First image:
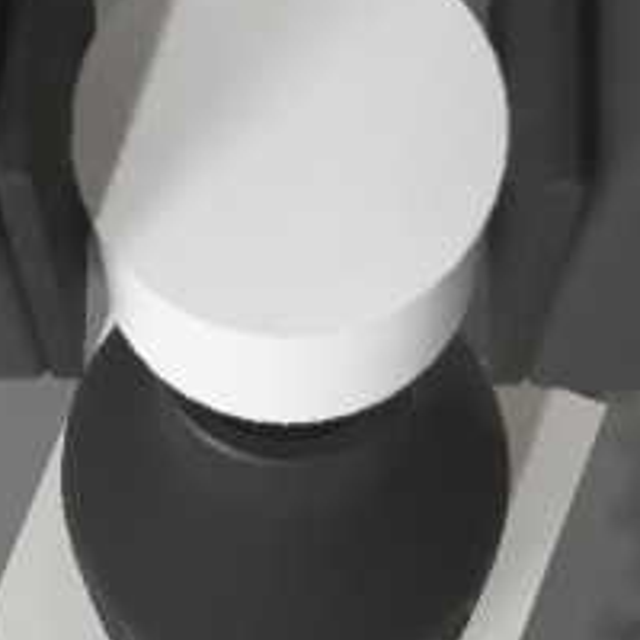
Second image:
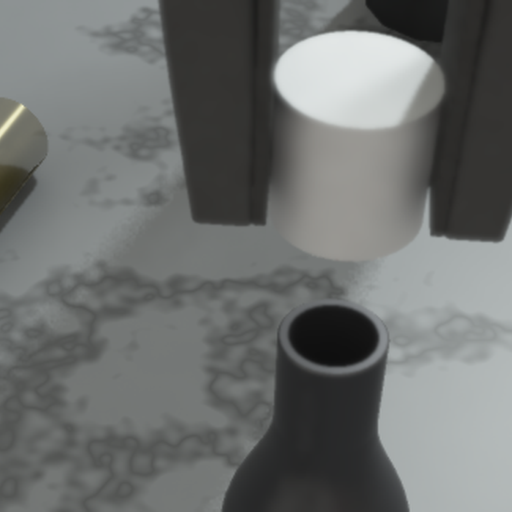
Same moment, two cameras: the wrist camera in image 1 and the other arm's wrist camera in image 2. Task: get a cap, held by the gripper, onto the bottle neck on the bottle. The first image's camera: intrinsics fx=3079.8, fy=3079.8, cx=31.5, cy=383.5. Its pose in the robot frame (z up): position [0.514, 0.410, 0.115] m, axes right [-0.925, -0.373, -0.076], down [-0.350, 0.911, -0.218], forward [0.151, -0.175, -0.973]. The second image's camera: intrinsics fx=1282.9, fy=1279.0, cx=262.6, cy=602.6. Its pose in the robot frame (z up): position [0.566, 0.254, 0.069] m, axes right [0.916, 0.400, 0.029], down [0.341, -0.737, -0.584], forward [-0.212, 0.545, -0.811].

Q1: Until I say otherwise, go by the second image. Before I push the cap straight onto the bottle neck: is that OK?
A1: Yes. It's lined up and straight, so guide it straight on.
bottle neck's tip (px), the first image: (286, 331)
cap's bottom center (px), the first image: (288, 235)
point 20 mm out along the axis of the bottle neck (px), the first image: (288, 231)
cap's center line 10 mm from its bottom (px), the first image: (288, 176)
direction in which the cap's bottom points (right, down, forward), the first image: [0.08, 0.22, 0.97]
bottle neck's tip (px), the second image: (333, 335)
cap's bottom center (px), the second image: (345, 212)
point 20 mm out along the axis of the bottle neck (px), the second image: (346, 207)
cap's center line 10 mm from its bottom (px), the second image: (353, 138)
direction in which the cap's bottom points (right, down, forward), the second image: [-0.03, 0.59, 0.81]
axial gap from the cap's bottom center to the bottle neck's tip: 19.2 mm
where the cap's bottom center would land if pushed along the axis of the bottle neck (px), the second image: (333, 335)
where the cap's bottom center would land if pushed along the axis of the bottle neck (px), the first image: (286, 331)
